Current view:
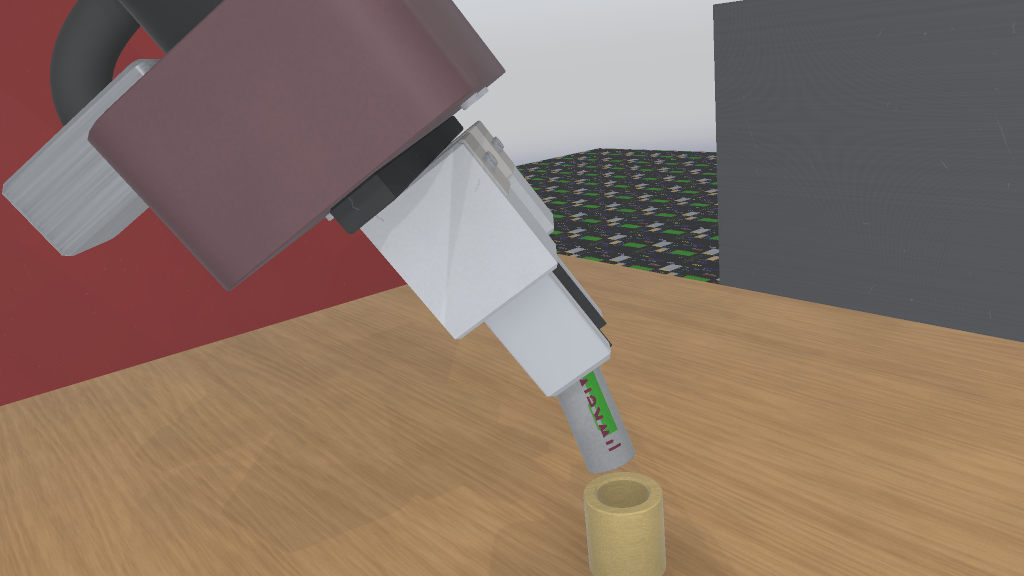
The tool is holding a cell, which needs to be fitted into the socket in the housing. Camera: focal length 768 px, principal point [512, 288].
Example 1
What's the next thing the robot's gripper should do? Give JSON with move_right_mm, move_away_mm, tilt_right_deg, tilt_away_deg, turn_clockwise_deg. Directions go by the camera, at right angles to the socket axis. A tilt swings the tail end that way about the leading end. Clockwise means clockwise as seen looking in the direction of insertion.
{"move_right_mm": 2.3, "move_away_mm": 5.5, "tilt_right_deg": 19, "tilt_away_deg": -11, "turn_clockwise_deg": 0}
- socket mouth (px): [622, 491]
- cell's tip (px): [612, 462]
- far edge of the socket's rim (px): [621, 478]
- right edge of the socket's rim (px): [648, 490]
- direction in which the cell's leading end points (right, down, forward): [0.39, 0.92, 0.05]
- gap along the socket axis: 13 mm
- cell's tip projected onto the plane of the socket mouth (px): [615, 502]
